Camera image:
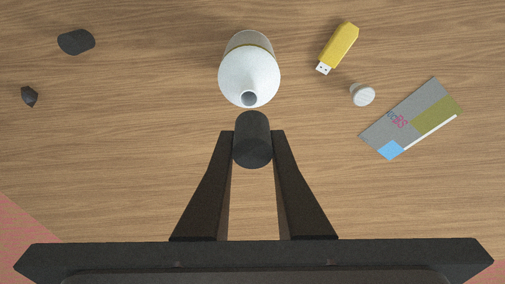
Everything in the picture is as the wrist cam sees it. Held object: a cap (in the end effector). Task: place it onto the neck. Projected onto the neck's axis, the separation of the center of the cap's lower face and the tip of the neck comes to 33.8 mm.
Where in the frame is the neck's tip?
(248, 98)

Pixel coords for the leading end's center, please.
(252, 124)

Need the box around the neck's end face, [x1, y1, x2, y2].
[238, 89, 258, 107]

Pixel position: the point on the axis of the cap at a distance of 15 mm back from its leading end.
(252, 142)

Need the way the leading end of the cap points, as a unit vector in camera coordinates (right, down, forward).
[-0.01, -0.61, 0.79]

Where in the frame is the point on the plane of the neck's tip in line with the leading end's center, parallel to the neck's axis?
(251, 96)

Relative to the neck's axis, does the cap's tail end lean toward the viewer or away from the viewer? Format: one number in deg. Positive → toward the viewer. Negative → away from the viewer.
0

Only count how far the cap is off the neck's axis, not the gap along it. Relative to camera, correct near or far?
Far

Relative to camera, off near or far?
Near

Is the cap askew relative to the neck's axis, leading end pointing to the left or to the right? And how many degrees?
0 deg

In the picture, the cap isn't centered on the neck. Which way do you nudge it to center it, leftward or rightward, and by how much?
Leftward, 2 mm

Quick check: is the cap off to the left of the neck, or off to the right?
It's off to the right.

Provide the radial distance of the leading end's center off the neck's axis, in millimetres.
3
